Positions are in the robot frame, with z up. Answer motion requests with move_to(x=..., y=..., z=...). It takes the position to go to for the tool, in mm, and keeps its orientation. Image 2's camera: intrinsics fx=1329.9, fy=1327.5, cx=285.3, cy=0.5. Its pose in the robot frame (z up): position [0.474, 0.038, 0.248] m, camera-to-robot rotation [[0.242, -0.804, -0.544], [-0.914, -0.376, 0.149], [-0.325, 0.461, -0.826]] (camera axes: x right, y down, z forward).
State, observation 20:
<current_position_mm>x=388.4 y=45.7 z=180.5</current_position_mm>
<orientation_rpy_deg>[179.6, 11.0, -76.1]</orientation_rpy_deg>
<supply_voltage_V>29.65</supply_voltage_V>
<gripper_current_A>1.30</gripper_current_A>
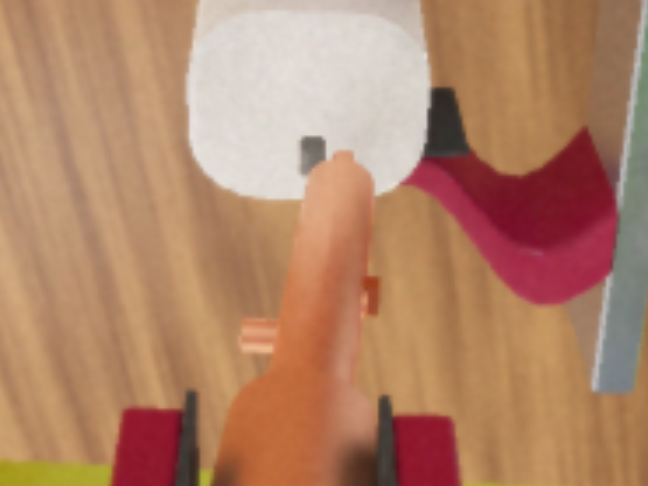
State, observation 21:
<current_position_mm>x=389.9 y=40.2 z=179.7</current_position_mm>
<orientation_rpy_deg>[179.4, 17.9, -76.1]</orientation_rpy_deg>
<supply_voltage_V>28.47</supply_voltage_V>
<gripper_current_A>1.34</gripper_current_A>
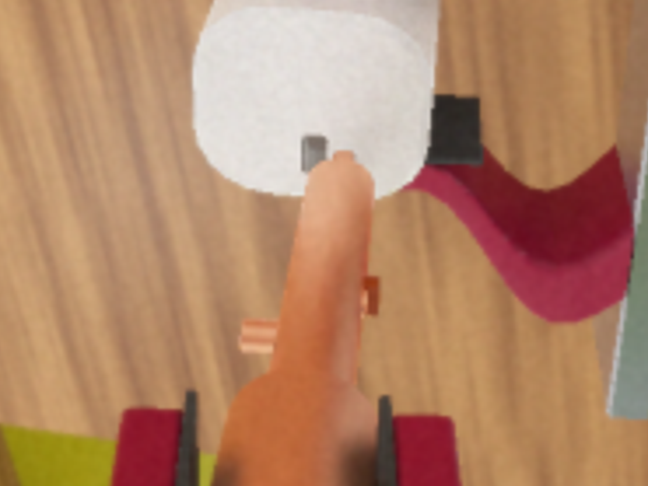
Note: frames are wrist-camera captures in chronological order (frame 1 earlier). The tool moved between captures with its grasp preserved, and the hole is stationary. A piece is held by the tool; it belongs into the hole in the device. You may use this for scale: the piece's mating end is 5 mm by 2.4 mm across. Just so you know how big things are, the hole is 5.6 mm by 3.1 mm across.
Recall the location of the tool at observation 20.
x=388.4 y=45.7 z=180.5
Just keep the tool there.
move_to(x=389.9, y=40.2, z=179.7)
